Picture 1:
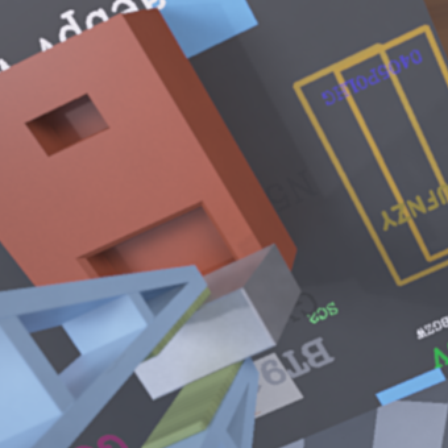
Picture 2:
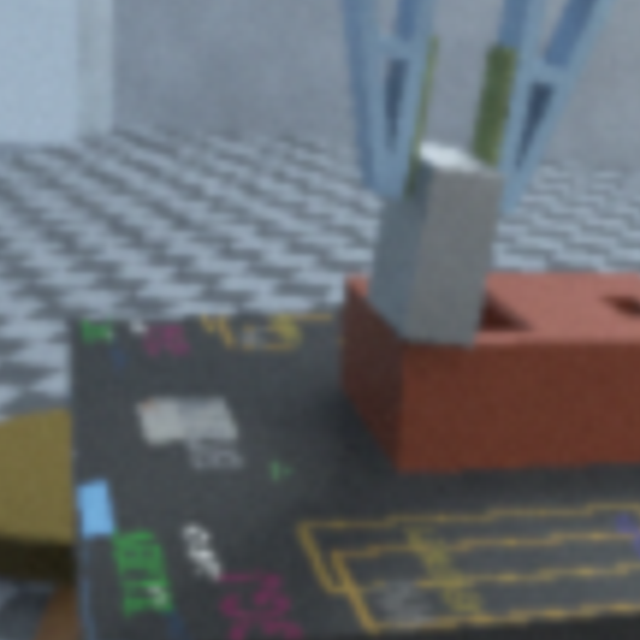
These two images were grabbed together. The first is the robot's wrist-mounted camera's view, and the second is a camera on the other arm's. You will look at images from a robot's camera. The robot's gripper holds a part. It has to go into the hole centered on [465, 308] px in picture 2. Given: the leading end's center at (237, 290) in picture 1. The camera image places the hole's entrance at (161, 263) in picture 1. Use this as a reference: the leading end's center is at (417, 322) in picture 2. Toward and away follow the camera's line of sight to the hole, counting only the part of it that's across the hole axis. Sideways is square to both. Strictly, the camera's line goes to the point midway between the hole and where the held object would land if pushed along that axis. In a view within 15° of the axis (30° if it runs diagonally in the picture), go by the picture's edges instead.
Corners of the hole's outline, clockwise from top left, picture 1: (83, 260), (200, 207), (237, 266), (124, 316)
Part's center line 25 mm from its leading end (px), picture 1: (197, 343)
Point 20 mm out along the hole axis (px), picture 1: (125, 313)
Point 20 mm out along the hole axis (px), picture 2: (472, 186)
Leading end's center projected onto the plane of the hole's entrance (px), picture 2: (416, 328)
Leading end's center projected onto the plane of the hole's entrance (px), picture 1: (238, 288)
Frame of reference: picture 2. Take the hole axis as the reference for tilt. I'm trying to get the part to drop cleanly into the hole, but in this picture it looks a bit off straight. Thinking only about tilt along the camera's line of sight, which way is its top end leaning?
Away from the camera
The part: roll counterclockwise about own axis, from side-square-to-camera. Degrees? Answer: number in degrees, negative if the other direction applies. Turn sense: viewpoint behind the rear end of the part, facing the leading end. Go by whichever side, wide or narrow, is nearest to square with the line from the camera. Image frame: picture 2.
19
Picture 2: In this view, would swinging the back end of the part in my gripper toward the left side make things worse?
No
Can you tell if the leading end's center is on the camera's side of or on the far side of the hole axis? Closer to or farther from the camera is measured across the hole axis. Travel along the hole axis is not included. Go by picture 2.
Camera's side
